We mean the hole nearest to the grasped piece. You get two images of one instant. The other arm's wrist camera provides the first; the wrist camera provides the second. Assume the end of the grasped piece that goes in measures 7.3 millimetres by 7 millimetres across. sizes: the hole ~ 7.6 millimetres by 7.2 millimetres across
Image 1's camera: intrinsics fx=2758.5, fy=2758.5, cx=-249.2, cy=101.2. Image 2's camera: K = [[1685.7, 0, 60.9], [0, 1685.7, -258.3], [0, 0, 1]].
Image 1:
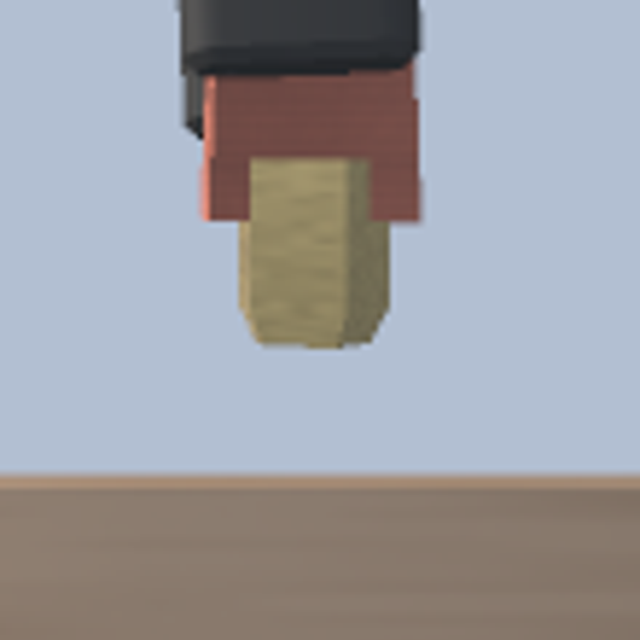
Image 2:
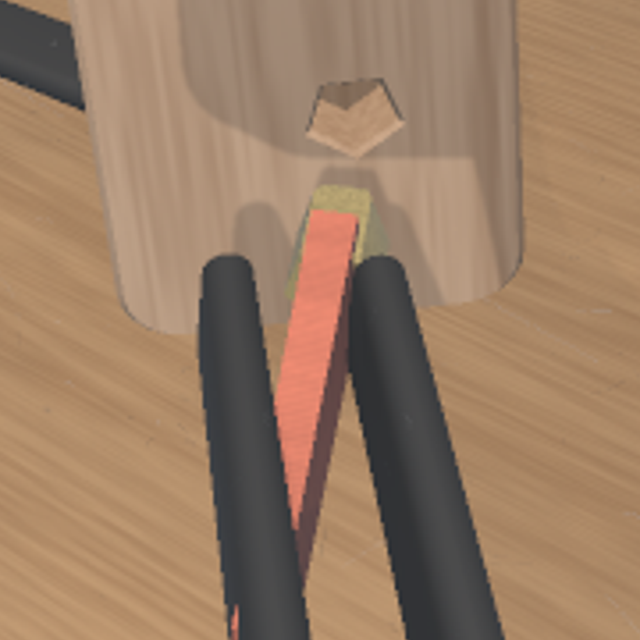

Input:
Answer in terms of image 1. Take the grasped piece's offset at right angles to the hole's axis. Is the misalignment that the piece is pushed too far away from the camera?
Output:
No
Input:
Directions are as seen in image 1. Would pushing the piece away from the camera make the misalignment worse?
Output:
No
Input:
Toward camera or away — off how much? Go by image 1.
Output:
2 mm toward the camera.
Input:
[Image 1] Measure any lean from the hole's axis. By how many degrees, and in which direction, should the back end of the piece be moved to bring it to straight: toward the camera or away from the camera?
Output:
16°, away from the camera
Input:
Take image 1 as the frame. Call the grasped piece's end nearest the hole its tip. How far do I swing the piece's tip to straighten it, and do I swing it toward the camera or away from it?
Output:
16°, toward the camera
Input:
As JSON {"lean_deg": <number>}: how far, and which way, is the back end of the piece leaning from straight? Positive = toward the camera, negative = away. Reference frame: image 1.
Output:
{"lean_deg": 16}
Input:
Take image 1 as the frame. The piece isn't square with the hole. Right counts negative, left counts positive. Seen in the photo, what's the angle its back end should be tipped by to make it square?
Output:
3°
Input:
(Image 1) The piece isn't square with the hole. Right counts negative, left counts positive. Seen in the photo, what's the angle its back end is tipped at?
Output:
-3°
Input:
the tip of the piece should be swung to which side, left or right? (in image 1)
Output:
right
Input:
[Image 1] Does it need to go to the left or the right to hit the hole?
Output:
left
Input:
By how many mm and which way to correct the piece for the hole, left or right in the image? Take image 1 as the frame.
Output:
2 mm left
